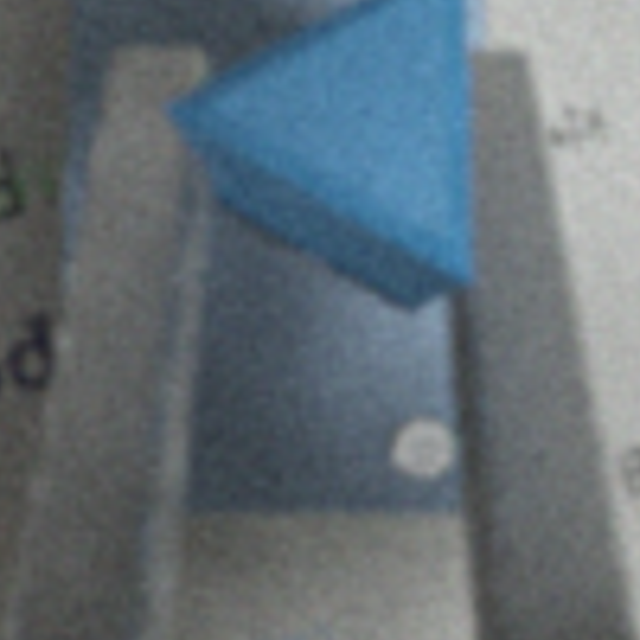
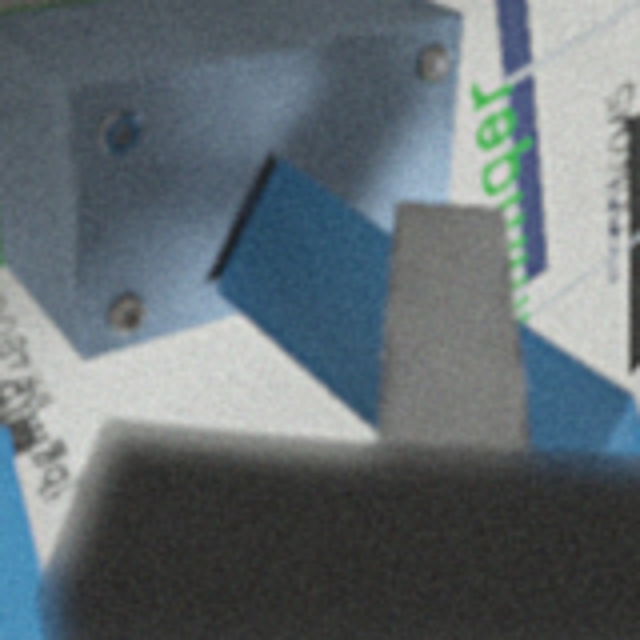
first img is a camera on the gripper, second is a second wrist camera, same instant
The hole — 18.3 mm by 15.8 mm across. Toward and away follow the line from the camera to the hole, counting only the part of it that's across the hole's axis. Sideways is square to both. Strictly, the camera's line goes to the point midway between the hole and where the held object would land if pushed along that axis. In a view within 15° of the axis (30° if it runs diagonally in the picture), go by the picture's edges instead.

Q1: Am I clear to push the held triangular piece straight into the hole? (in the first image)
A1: Yes. It's lined up and straight, so slide it straight in.
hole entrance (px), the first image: (347, 203)
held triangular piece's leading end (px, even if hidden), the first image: (347, 201)
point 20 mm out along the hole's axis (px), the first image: (351, 178)
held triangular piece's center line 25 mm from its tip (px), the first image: (354, 169)
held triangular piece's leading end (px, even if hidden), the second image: (273, 231)
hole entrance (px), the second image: (268, 227)
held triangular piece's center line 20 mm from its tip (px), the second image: (374, 308)
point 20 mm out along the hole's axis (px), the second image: (369, 303)
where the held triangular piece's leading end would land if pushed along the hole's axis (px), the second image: (269, 227)
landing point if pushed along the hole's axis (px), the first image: (347, 202)
